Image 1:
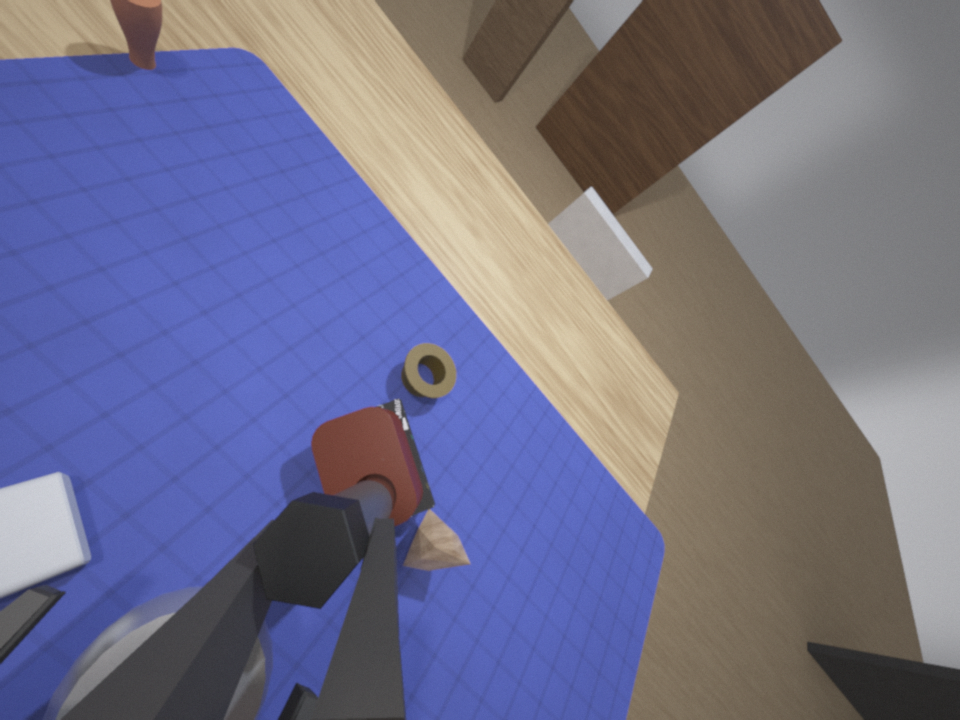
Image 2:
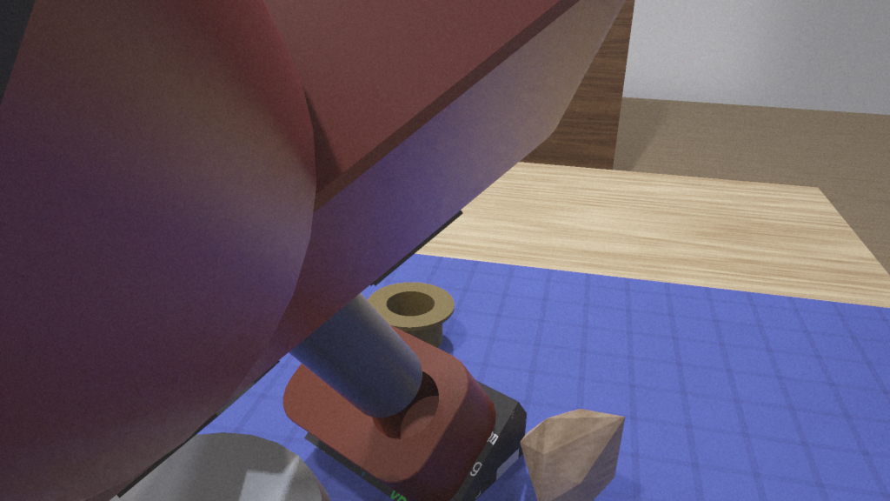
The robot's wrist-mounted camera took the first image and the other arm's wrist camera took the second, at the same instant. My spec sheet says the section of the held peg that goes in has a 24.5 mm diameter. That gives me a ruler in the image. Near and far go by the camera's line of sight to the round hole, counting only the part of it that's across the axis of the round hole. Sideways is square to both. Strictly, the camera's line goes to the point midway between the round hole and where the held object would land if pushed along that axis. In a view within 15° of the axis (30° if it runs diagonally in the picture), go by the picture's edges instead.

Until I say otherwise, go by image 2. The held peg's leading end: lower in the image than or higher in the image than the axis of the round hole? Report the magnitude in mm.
Higher, 1.2 mm

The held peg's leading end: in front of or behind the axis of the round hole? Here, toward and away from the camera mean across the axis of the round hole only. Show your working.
Image 2: tip at [388, 382], round hole at [404, 403]
Image 1: tip at [368, 505], round hole at [373, 497]
Let g be the gap along the axis, d the offset away from image 2's camera, and s the offset downward in image 2
s ≈ -1.2 mm
In image 2 it looks 8.0 mm out along the axis: 0.54 g + 0.84 d = 8.0
In image 1 it looks 1.8 mm across the axis (down is positive): -0.89 d - 0.46 s = 1.8
Solving: g = 17.0 mm, d = -1.4 mm
Answer: In front

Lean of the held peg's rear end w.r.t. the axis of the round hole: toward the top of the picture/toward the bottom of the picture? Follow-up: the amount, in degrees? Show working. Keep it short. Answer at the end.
Tip at [388, 382]
30 mm back along its center line: [344, 340]
If it were straight, that would be at [344, 340]
The difference has a component of 0.0 px toward the top of the picture
At about 3.63 px/mm, that's 0.0 / 3.63 = 0.0 mm
Its rear end leans asin(0.0 / 30) = 0° that way
Answer: 0 degrees
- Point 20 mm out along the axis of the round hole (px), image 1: [364, 503]
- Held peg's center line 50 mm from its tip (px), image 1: [334, 531]
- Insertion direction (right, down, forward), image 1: [-0.04, 0.18, 0.98]
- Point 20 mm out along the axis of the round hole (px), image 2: [379, 379]
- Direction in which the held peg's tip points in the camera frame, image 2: [0.34, 0.55, 0.76]
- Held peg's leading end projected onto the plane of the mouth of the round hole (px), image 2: [409, 402]
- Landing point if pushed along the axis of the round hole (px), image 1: [376, 499]
